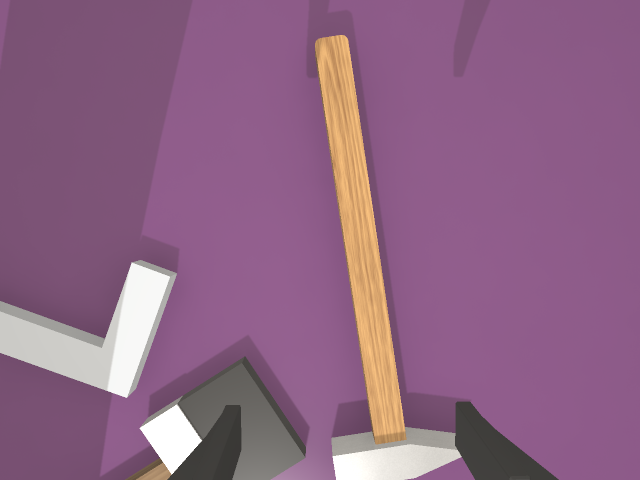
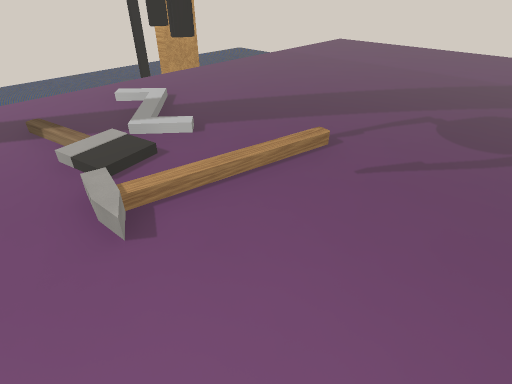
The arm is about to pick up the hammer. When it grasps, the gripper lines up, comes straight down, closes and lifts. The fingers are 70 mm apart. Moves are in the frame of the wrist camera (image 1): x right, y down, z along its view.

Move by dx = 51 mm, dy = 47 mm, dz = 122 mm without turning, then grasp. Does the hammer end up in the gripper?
Yes.

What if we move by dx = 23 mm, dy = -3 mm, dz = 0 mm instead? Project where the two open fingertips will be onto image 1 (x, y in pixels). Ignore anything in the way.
[310, 418] and [523, 415]

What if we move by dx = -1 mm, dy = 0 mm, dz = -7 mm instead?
[232, 436] and [456, 432]

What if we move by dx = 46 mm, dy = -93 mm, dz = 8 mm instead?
[379, 148] and [581, 146]

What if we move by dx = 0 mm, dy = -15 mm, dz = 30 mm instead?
[255, 357] and [431, 354]

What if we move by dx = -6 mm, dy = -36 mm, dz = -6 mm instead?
[220, 319] and [442, 317]

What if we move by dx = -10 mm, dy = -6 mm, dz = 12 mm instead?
[220, 396] and [417, 394]

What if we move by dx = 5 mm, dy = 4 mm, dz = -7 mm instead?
[253, 449] and [478, 446]
